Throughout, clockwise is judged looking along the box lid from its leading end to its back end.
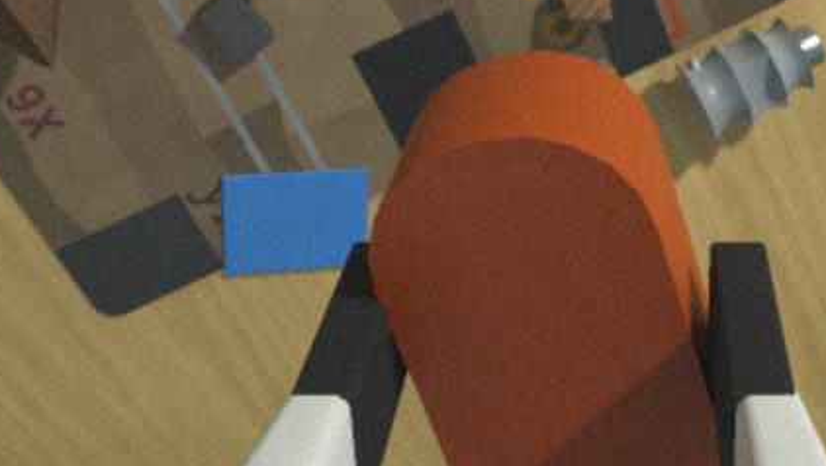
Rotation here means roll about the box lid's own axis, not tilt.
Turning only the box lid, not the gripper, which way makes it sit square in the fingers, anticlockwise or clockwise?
anticlockwise
